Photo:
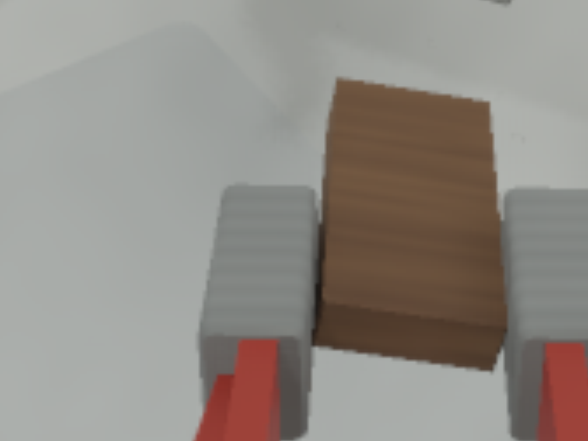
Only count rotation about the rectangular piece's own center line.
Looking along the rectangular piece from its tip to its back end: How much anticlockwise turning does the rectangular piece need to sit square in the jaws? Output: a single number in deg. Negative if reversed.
-10
